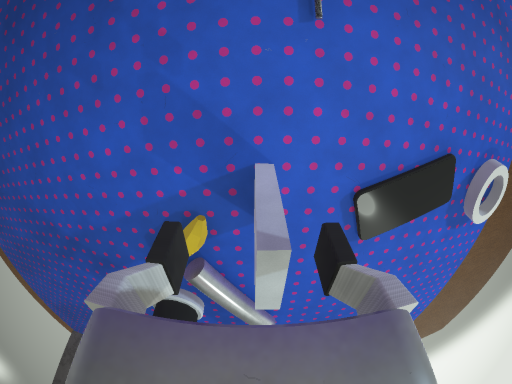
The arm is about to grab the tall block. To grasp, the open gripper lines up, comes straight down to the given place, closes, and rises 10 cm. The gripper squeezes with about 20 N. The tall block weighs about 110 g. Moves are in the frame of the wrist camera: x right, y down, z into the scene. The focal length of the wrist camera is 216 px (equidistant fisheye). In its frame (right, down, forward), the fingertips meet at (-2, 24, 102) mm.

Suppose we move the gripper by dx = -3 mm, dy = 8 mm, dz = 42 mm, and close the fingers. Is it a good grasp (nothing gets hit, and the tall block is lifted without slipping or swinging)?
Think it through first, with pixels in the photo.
Open fingertips: (201, 238) and (295, 239)
Their height above the table: 78 mm
Way in: clear.
The fingers overlap it by 32 mm from their tips.
Width at the pads: 20 mm
Once gripped, the pads press on it head-on.
Weight: about 110 g
Center of mass: (266, 227), 8 mm horizontally from the middle of where it's gripped
The pads can hold that.
Answer: Yes.

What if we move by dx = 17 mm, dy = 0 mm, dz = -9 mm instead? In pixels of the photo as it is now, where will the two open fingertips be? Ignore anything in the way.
(215, 245) and (355, 242)

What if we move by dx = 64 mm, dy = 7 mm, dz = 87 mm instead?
(289, 226) and (355, 224)

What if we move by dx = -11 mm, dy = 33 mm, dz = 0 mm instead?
(171, 296) and (293, 300)

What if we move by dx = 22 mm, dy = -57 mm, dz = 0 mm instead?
(230, 122) and (355, 128)
